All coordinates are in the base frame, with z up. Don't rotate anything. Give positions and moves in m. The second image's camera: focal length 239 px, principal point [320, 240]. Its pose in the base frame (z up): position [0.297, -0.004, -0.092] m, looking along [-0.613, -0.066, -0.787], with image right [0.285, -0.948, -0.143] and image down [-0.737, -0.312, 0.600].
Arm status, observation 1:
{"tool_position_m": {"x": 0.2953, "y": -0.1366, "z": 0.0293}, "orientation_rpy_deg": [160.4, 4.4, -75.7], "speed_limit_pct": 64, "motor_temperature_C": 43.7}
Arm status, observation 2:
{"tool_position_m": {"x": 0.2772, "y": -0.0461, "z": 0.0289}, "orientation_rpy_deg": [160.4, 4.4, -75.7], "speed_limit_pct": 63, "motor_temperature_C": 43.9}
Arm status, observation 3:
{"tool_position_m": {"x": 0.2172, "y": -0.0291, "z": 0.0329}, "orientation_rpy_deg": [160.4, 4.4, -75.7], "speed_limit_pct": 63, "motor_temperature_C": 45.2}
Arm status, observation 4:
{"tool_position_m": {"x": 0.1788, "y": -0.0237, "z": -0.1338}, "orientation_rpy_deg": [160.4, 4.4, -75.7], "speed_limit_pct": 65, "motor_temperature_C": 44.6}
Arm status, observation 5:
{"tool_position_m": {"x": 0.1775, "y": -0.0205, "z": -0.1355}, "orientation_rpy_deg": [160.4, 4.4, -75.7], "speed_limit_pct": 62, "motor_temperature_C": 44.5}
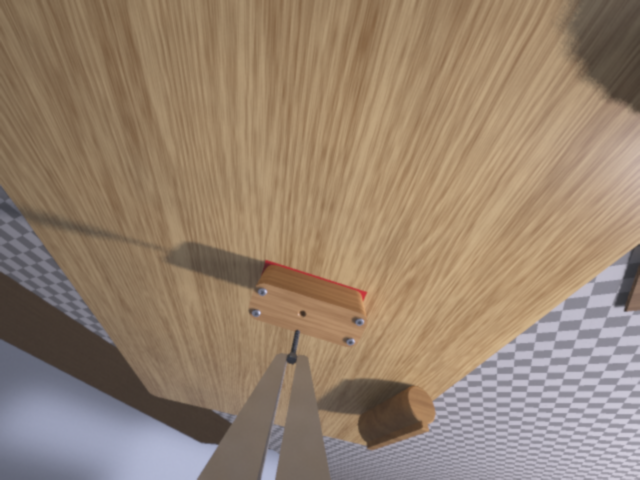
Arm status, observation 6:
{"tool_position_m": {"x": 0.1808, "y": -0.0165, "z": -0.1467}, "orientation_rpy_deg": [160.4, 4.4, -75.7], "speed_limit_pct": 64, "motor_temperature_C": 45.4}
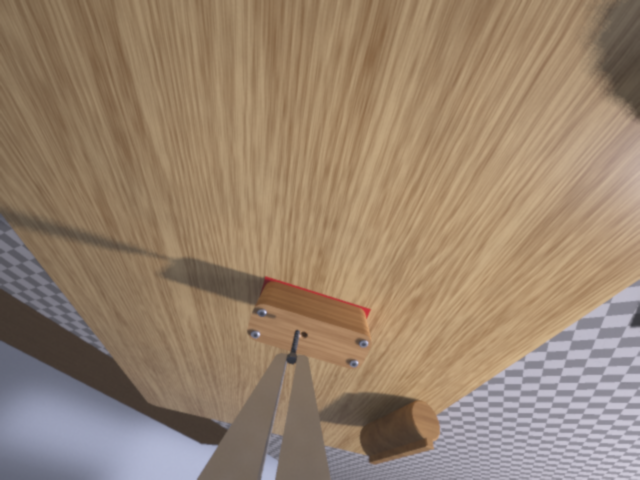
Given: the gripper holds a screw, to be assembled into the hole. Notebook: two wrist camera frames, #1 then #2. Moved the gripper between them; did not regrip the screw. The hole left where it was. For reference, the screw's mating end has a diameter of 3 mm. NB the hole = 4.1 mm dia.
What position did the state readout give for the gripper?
{"x": 0.1808, "y": -0.0165, "z": -0.1467}

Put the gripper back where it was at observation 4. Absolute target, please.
{"x": 0.1788, "y": -0.0237, "z": -0.1338}
